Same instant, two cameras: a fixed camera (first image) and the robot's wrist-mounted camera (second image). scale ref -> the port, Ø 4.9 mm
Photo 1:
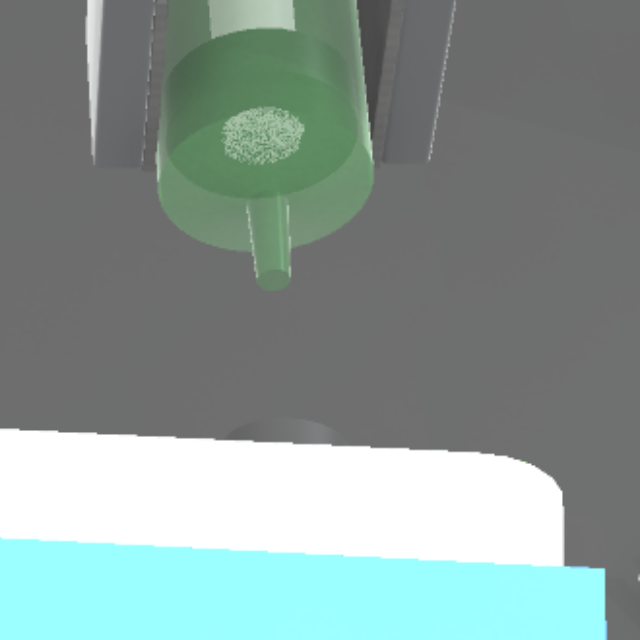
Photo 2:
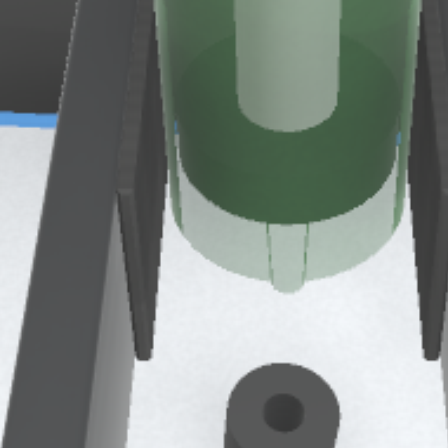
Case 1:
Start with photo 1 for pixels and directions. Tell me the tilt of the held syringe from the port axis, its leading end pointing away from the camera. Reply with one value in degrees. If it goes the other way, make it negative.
-6.2

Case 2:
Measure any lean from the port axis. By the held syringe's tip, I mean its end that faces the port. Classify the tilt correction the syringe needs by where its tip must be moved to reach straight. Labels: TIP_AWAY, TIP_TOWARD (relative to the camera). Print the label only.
TIP_AWAY

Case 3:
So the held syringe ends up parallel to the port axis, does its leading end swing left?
Yes

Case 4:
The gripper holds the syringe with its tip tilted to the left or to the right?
The tip is tilted to the right.

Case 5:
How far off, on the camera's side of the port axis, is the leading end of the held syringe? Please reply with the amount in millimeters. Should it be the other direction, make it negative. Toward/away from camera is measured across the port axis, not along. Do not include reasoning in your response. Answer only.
-3.0

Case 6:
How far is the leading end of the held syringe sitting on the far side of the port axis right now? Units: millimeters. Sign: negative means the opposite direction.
3.0
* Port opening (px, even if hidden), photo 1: (284, 451)
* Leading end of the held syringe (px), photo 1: (273, 280)
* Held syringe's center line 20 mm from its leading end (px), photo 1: (261, 134)
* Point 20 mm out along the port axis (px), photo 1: (288, 283)
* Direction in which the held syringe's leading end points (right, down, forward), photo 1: [0.00, 0.84, -0.55]
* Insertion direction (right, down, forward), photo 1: [-0.07, 0.89, -0.45]
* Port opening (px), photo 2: (283, 412)
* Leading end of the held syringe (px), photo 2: (287, 280)
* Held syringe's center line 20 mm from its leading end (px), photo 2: (287, 142)
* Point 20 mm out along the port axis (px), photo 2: (298, 318)
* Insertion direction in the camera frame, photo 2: [-0.08, 0.65, 0.76]
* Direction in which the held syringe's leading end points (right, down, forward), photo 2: [0.00, 0.73, 0.68]
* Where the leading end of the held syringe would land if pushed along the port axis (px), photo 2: (272, 388)
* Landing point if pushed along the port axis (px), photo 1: (269, 466)
